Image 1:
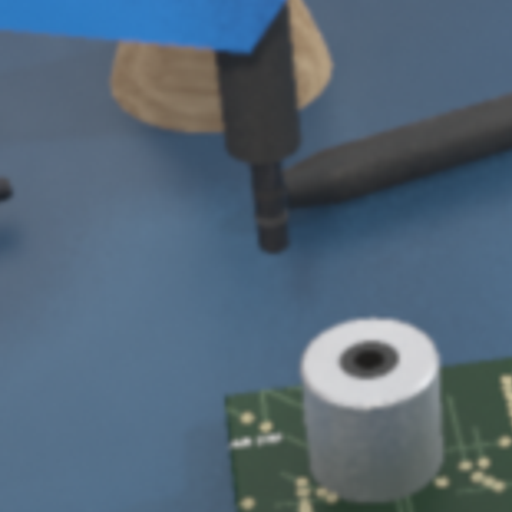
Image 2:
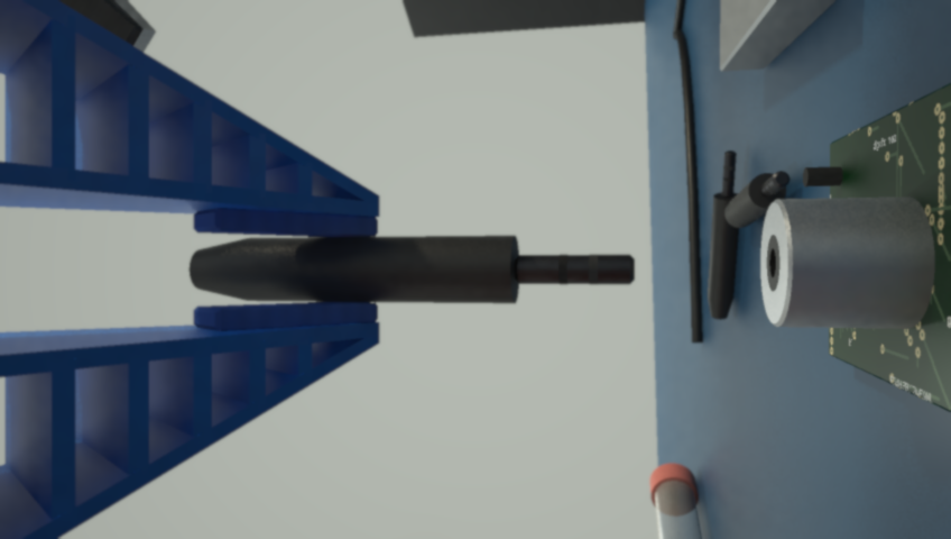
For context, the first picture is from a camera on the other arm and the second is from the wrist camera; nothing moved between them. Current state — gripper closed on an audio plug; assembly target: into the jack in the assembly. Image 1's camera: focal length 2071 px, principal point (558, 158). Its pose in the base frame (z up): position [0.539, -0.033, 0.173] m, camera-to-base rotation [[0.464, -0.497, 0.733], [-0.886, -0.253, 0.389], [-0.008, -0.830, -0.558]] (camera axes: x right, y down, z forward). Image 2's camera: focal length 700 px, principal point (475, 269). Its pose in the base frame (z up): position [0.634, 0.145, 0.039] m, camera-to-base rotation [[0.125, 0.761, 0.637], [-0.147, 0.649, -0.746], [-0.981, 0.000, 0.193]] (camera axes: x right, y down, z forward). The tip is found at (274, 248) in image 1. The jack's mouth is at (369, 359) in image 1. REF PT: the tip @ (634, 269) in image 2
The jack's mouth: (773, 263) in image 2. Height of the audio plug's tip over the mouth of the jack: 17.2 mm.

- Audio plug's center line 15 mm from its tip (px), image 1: (262, 135)
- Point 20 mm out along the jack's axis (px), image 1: (358, 219)
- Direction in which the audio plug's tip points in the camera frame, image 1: [0.01, 0.83, 0.56]
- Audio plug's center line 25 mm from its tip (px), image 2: (426, 269)
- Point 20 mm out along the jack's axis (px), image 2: (610, 263)
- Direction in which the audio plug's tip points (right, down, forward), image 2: [0.98, 0.00, -0.19]
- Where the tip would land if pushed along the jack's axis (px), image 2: (792, 269)
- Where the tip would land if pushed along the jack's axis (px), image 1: (287, 367)
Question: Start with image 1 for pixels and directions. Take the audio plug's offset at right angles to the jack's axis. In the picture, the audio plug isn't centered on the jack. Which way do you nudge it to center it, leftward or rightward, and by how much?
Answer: Rightward, 10 mm
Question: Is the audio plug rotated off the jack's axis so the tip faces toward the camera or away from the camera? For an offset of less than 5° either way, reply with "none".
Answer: none
